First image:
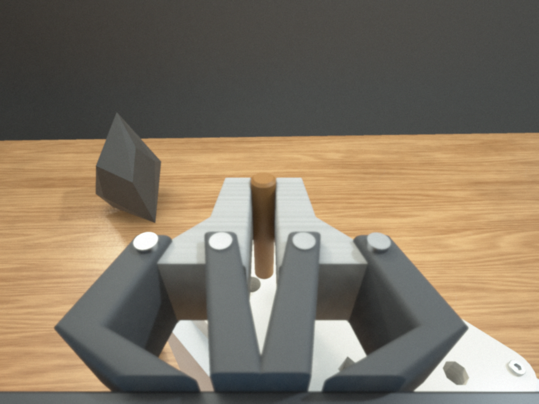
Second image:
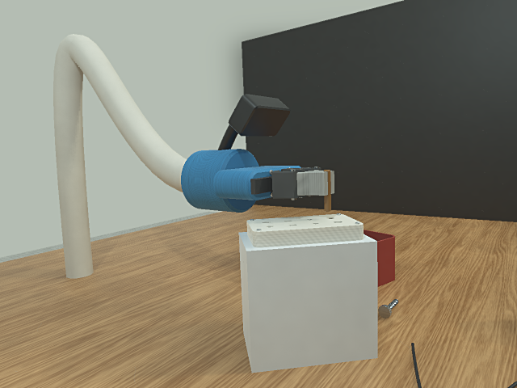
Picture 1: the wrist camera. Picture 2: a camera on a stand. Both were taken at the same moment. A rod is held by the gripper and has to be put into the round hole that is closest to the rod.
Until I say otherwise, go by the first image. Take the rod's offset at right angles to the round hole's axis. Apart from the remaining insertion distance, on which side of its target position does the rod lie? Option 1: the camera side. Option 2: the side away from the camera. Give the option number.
1
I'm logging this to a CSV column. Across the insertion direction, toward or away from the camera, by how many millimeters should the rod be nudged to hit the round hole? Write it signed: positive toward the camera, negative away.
-1
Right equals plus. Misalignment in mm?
5 mm
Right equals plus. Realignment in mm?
-5 mm
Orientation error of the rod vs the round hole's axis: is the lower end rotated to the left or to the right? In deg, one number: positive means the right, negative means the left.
0
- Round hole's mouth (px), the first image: x=251, y=284
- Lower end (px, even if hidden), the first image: x=264, y=272
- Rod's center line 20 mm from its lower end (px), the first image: x=263, y=232
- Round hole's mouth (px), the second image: x=330, y=218
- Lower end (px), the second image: x=327, y=211
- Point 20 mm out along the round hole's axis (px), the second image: x=330, y=198
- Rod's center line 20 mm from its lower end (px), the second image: x=327, y=190
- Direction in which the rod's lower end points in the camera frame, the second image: [0.04, 0.99, 0.12]
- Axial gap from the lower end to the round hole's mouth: 8 mm
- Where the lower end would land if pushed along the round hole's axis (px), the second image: x=327, y=219
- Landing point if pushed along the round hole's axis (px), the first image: x=264, y=285
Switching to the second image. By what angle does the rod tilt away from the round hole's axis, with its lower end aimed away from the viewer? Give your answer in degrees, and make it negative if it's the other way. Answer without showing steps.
0
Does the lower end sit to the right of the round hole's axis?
No
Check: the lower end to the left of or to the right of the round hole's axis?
Left
